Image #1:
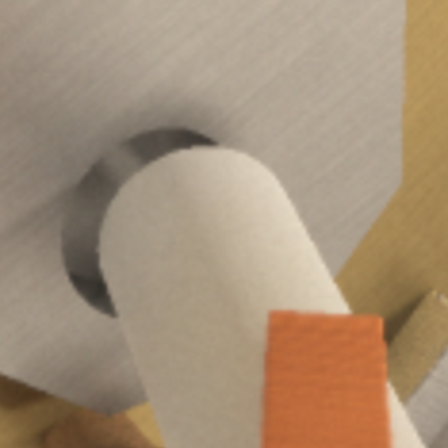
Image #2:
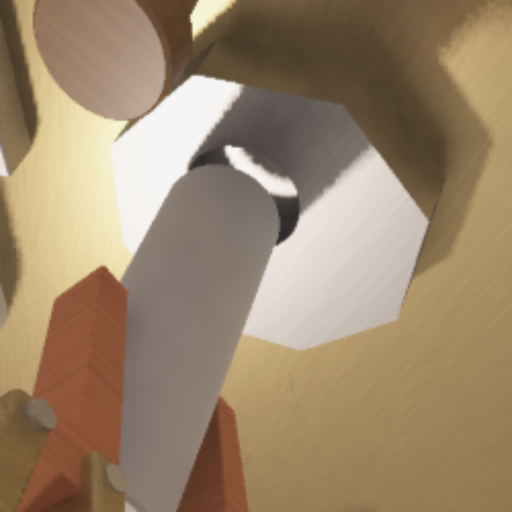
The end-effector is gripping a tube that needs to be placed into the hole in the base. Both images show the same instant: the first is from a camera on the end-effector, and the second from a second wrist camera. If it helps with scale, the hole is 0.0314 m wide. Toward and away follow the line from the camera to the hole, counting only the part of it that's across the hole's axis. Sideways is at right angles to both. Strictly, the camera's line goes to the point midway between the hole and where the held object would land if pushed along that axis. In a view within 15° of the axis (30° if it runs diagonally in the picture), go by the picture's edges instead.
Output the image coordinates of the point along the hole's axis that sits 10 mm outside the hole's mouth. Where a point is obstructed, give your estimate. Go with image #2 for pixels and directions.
(226, 227)
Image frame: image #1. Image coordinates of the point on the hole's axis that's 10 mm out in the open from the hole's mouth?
(184, 260)
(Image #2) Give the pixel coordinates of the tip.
(220, 221)
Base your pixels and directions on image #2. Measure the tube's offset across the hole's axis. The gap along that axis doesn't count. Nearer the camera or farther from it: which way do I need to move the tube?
Nearer the camera.
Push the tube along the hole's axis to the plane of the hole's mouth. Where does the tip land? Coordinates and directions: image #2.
(228, 206)
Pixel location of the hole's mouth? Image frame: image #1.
(156, 229)
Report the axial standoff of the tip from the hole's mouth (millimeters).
5.8 mm
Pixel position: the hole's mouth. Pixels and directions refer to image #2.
(241, 201)
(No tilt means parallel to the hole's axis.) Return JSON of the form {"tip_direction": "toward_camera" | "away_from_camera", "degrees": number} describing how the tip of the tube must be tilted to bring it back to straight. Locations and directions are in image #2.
{"tip_direction": "toward_camera", "degrees": 11}
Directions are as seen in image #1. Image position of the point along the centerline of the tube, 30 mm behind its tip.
(250, 360)
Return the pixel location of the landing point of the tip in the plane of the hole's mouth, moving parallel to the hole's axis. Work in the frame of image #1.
(180, 224)
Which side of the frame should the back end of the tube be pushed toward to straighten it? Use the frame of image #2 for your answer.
Left
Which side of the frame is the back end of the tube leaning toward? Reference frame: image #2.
Right
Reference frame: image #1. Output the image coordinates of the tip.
(196, 242)
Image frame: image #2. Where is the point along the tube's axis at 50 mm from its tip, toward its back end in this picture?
(162, 349)
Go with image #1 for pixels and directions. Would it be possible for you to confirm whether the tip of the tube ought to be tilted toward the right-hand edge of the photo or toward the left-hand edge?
It ought to be tilted toward the left-hand edge.
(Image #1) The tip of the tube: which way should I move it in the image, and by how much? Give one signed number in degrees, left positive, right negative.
11°
